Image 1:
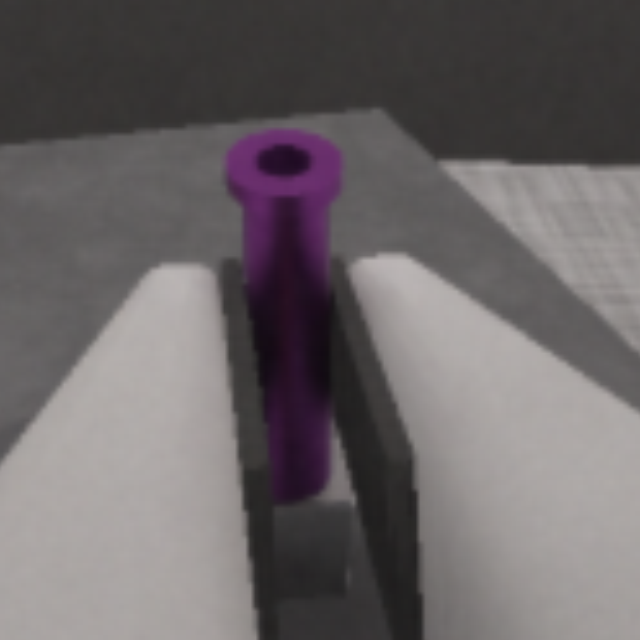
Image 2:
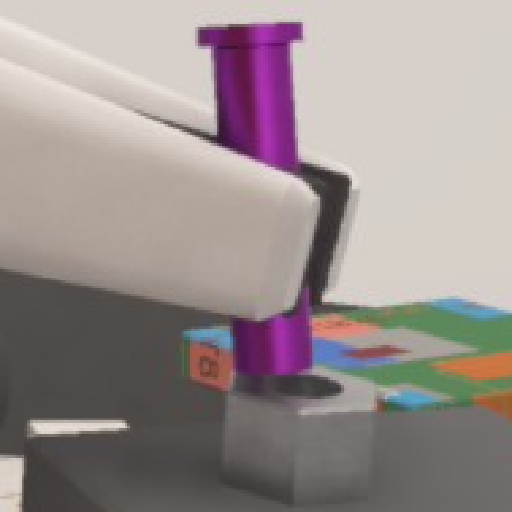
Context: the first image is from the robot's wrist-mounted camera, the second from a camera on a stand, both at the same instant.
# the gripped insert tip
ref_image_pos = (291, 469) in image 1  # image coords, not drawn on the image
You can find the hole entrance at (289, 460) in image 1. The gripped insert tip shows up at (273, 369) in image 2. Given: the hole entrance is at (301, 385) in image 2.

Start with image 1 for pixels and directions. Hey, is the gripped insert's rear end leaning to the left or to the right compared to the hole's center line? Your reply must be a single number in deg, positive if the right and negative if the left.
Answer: -5.8
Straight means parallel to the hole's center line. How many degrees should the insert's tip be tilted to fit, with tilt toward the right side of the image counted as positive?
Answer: -5.8°
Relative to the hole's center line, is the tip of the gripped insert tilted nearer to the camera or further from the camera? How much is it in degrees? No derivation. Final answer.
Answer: Further, 11.2°
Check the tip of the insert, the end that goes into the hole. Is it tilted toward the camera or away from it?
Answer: Away from it
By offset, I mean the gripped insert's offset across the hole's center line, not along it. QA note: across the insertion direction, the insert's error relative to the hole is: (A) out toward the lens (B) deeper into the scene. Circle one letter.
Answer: A
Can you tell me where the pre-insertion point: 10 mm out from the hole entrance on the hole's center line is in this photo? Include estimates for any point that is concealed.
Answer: (300, 362)
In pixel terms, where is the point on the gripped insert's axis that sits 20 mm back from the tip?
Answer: (287, 287)
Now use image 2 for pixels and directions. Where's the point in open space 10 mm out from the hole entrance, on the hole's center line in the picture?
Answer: (308, 282)
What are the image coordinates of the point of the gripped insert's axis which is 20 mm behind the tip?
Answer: (258, 158)
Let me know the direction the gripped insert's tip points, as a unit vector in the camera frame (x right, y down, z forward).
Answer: [0.05, 0.99, -0.13]
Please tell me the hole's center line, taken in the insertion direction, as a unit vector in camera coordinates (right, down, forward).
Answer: [-0.06, 1.00, 0.05]
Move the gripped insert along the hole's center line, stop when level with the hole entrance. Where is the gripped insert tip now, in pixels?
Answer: (272, 379)
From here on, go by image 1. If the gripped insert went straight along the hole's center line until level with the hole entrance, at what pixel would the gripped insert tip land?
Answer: (290, 479)
